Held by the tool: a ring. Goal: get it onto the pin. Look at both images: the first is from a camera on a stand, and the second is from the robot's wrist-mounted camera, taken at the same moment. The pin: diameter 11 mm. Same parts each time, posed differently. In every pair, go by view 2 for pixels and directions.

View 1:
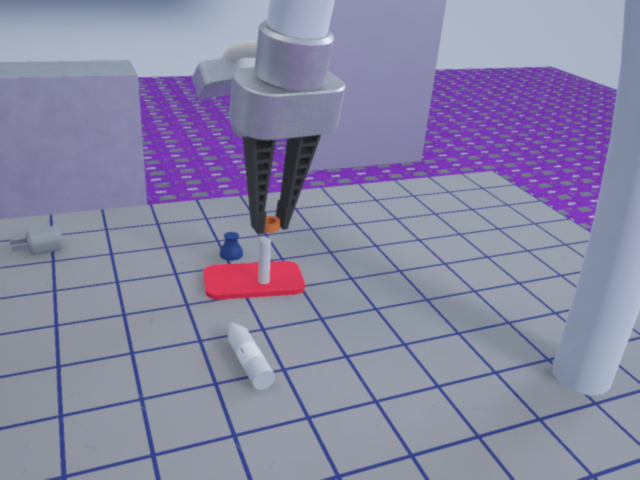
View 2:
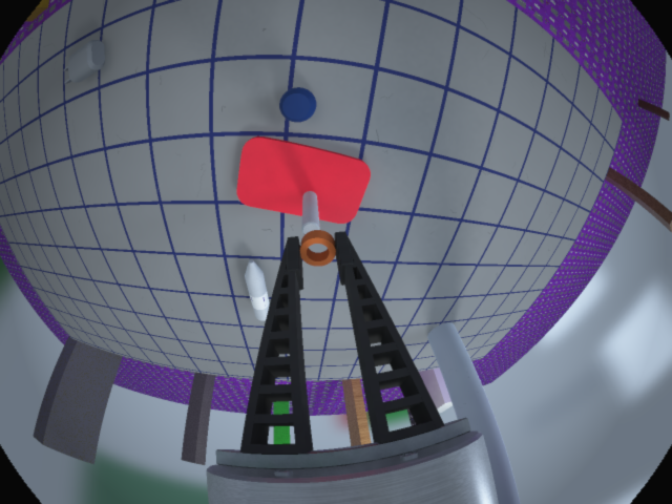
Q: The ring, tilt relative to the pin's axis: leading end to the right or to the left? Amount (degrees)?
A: right, 4°
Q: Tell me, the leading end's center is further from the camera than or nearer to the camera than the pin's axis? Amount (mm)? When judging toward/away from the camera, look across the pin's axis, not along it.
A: further, 1.7 mm
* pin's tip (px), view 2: (310, 230)
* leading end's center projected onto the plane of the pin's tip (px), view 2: (317, 232)
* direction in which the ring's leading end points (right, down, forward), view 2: [-0.04, -0.61, 0.79]

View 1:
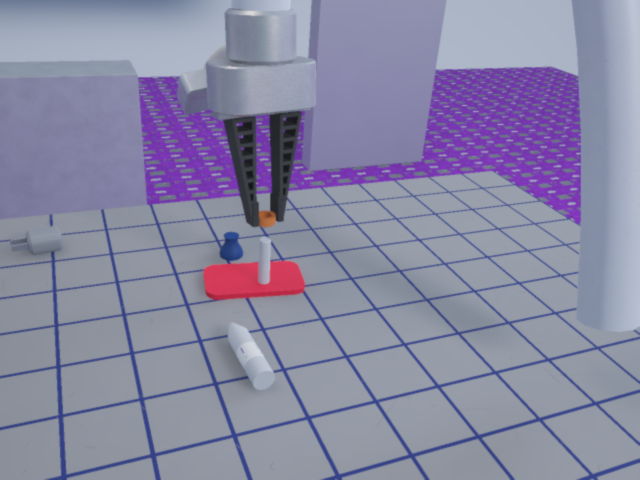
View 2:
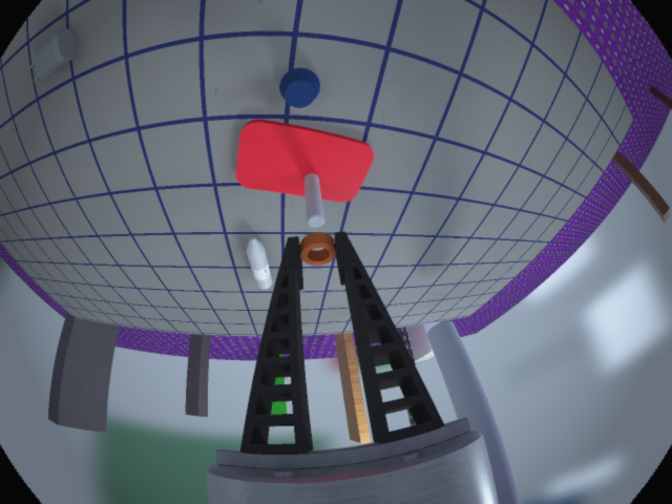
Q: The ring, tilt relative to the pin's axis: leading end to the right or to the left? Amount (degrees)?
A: 0°
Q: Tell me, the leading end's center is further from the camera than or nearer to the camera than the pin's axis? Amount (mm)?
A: nearer, 0.4 mm
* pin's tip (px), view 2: (315, 222)
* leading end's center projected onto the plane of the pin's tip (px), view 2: (315, 221)
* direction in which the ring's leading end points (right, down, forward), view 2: [-0.13, -0.78, 0.62]

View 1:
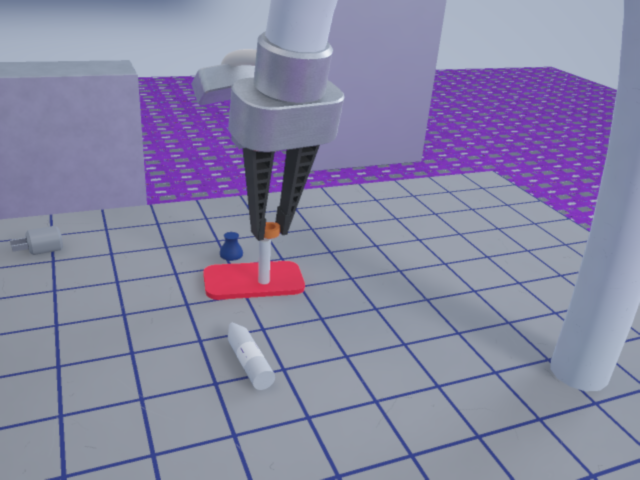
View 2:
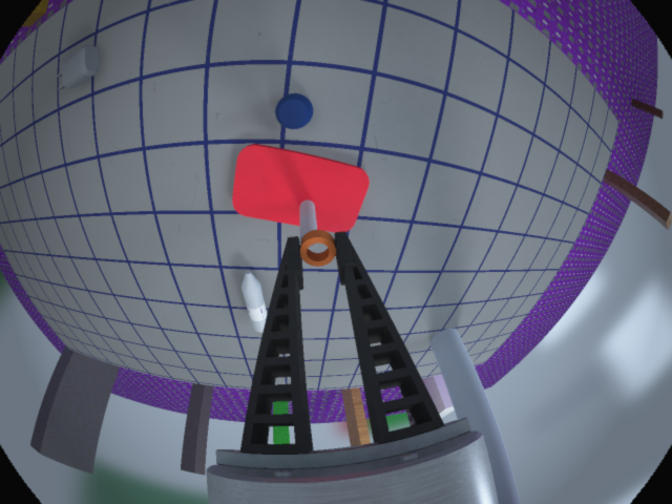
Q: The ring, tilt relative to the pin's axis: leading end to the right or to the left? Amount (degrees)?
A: right, 3°
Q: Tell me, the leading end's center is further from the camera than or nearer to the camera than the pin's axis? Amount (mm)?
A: nearer, 0.5 mm
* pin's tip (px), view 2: (309, 241)
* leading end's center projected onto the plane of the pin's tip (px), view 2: (317, 239)
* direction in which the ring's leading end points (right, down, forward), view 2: [-0.07, -0.58, 0.81]

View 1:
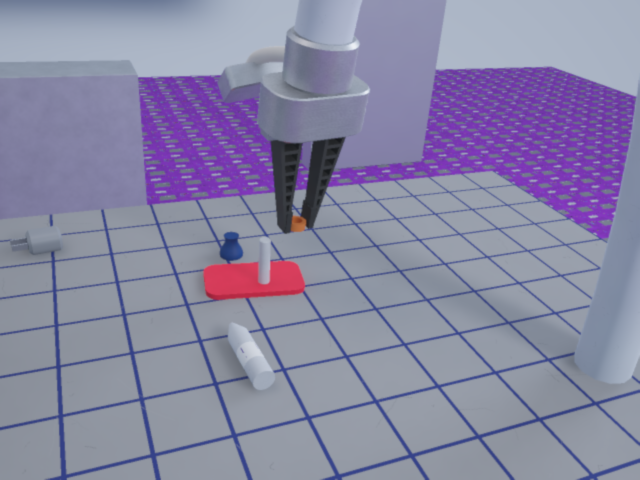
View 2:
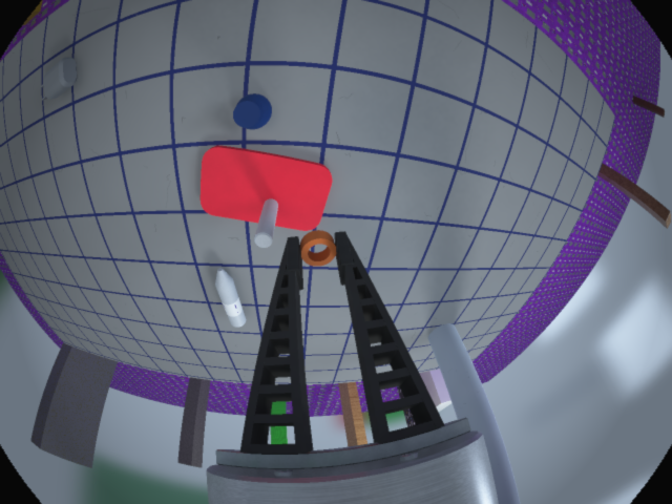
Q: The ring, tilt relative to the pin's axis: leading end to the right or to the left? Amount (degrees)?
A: left, 4°
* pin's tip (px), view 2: (263, 241)
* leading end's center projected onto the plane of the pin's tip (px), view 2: (316, 237)
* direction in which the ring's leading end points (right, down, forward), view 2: [-0.19, -0.63, 0.75]

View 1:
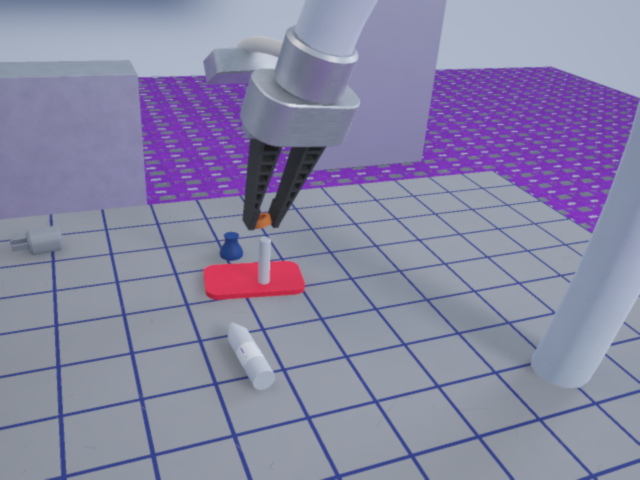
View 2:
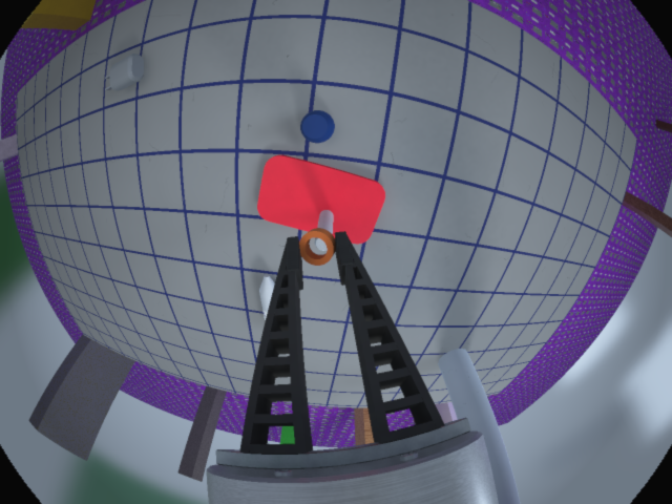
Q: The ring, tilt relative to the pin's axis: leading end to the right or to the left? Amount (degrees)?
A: right, 12°
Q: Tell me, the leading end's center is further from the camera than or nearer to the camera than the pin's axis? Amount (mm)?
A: nearer, 6.0 mm
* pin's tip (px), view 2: (323, 243)
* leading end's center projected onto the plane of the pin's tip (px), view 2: (321, 234)
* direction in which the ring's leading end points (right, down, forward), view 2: [0.20, -0.30, 0.93]
